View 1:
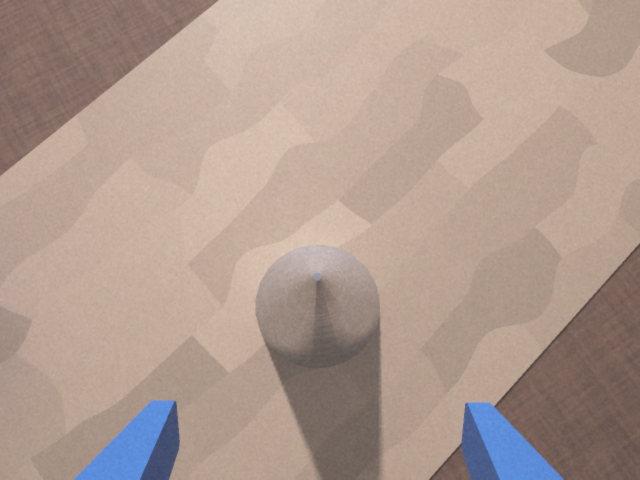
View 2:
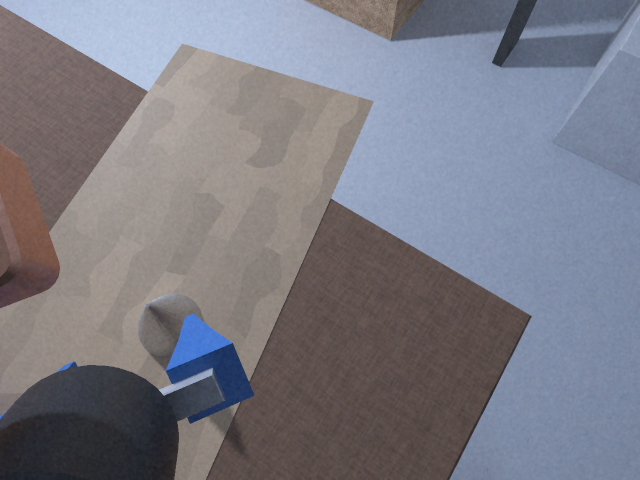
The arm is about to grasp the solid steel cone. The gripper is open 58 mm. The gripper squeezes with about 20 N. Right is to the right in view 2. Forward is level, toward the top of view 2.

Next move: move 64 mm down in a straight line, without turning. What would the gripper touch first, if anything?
Nothing
